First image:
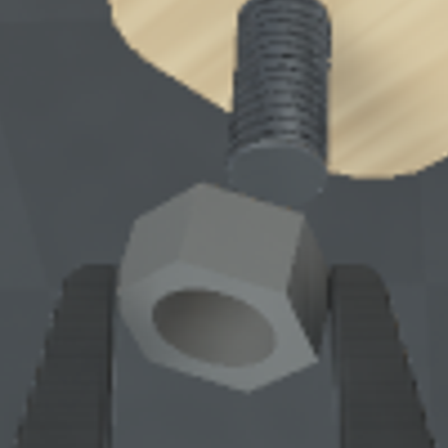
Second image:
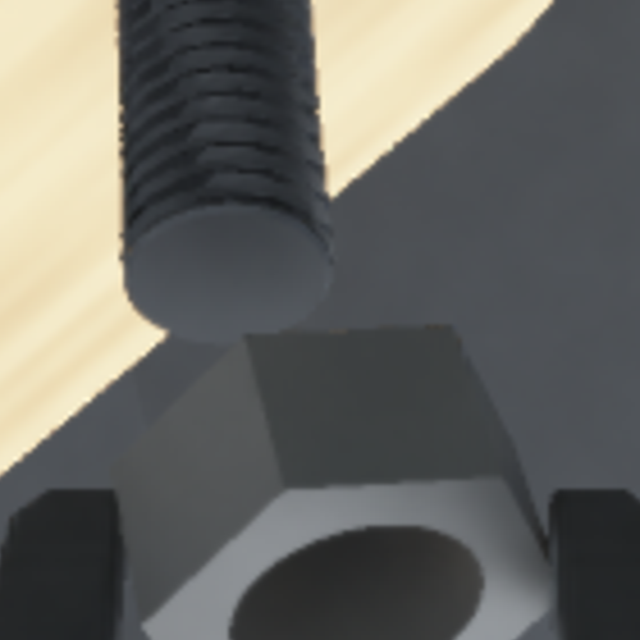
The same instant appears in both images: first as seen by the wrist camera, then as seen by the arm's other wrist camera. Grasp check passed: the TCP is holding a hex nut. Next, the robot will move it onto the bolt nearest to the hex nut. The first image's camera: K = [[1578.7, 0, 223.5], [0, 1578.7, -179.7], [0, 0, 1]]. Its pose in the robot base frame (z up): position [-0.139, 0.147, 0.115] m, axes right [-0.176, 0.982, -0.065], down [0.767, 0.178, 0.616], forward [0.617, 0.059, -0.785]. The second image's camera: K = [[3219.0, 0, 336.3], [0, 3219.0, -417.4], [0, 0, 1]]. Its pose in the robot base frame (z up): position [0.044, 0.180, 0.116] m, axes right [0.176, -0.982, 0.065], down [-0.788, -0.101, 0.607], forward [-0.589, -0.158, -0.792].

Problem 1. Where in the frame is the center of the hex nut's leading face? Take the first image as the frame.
(235, 247)
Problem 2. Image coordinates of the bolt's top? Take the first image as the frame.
(276, 176)
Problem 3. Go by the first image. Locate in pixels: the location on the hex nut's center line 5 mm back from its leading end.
(219, 306)
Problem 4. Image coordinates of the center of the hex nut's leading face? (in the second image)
(313, 449)
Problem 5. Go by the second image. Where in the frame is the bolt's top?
(227, 279)
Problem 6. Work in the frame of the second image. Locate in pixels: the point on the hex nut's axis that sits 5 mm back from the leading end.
(345, 566)
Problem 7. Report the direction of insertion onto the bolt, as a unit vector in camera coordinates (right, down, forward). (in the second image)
[-0.06, -0.61, 0.79]
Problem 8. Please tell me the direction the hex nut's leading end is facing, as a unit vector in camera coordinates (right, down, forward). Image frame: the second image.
[-0.22, -0.58, 0.78]
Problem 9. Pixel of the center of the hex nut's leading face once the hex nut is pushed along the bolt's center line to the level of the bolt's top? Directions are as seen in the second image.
(301, 289)
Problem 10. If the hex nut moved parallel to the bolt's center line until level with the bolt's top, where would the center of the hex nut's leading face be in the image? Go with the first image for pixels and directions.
(241, 168)
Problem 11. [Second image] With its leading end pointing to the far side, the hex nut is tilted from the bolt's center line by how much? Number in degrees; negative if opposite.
1
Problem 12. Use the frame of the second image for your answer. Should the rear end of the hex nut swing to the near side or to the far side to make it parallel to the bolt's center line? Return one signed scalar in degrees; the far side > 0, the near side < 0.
1
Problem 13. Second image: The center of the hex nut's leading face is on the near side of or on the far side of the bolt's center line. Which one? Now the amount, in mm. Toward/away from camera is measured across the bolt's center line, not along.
far side, 0.8 mm
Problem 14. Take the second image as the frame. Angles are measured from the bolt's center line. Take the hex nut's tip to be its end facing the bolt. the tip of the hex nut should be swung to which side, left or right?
right
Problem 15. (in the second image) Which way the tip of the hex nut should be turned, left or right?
It should be turned to the right.
